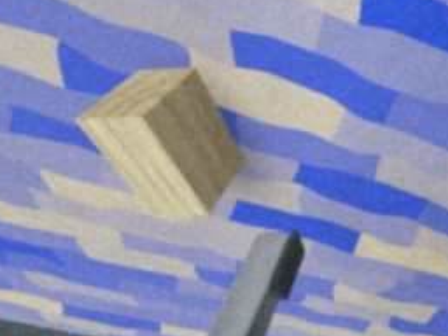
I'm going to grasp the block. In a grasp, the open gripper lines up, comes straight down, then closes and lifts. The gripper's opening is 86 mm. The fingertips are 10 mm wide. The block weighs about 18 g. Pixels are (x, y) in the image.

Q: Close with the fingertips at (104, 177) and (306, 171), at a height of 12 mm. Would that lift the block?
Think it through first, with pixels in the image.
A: Way in: clear.
The fingers overlap it by 18 mm from their tips.
Width at the pads: 21 mm
Once gripped, the pads press on it head-on.
Weight: about 18 g
Center of mass: (174, 143), 20 mm horizontally from the middle of where it's gripped
The pads can hold that.
Answer: Yes
